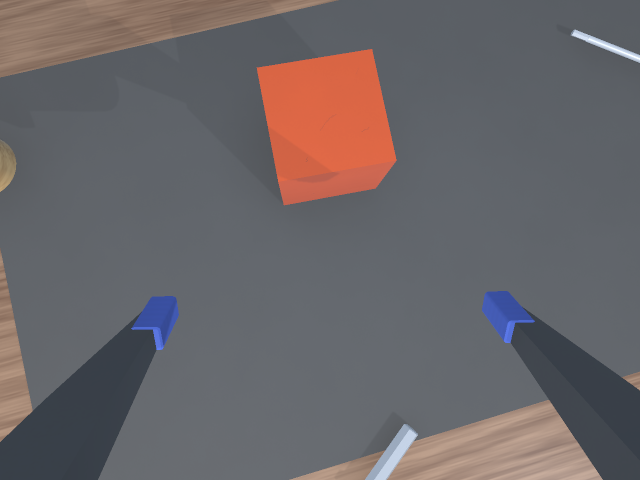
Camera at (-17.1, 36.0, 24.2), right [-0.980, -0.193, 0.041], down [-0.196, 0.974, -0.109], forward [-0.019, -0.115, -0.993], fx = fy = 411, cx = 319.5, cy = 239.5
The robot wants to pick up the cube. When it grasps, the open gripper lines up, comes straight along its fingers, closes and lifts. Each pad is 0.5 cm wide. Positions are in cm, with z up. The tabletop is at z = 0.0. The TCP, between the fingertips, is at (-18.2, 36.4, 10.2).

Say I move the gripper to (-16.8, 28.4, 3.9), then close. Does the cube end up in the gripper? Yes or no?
Yes
